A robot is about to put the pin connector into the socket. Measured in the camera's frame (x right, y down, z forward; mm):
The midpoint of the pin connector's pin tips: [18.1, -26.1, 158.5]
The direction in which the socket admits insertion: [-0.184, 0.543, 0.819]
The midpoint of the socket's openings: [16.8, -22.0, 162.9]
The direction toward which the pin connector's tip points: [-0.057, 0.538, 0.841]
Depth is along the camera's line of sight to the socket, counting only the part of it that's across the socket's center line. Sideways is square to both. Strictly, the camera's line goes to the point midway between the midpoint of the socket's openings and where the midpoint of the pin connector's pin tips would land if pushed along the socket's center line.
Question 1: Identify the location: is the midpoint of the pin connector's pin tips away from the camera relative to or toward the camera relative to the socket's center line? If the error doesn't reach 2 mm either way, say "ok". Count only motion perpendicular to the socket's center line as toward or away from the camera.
ok
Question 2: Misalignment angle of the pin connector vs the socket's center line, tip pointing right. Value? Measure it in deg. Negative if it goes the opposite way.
6.6
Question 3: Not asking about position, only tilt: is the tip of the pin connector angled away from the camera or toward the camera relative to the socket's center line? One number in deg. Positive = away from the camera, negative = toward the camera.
3.4
